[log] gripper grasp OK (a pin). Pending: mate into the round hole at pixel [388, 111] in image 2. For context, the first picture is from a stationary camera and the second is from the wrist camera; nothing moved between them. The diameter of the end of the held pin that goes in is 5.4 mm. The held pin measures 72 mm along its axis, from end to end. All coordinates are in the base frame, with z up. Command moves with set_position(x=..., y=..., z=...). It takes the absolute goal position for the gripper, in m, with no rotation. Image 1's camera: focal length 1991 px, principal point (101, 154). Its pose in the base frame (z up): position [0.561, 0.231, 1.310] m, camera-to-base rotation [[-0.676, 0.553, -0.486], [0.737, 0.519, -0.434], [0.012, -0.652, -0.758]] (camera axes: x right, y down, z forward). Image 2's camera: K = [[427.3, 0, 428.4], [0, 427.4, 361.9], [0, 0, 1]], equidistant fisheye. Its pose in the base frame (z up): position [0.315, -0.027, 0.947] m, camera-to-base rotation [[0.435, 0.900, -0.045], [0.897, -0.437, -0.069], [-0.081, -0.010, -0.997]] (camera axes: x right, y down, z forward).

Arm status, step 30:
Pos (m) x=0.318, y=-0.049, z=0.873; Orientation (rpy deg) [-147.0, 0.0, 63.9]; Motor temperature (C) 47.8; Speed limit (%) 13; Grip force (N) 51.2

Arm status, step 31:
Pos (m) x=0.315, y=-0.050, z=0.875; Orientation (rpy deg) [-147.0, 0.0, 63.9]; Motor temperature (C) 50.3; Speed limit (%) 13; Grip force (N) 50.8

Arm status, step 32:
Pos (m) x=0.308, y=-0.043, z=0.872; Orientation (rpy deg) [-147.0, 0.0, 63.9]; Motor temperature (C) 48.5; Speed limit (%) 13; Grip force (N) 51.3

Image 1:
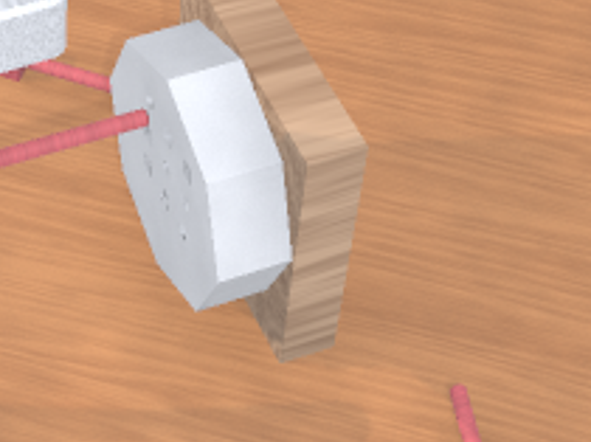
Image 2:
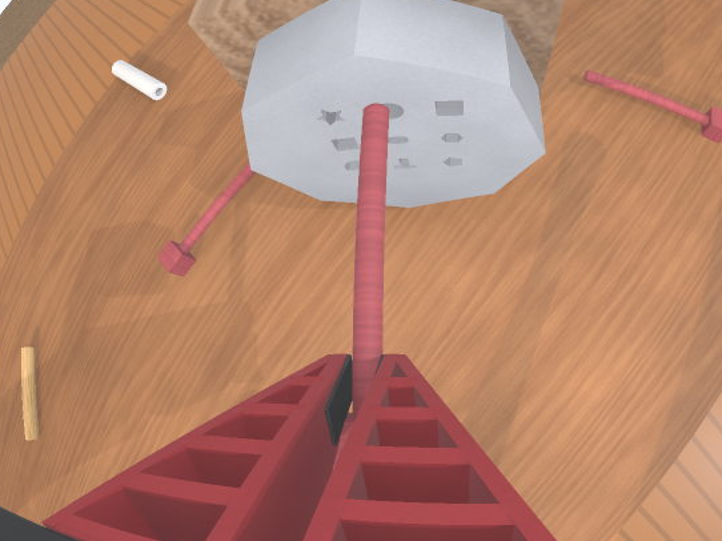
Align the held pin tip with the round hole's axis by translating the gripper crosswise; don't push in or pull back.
set_position(x=0.308, y=-0.043, z=0.860)
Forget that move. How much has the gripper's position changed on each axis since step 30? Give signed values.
x=-0.010, y=0.006, z=-0.001
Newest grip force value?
51.3 N
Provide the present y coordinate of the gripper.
-0.043 m
